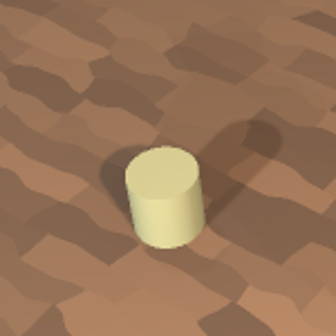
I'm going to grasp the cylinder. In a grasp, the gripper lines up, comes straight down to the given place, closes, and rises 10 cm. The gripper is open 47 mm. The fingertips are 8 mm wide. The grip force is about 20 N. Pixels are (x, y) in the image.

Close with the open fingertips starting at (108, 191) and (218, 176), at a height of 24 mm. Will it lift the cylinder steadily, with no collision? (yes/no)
yes
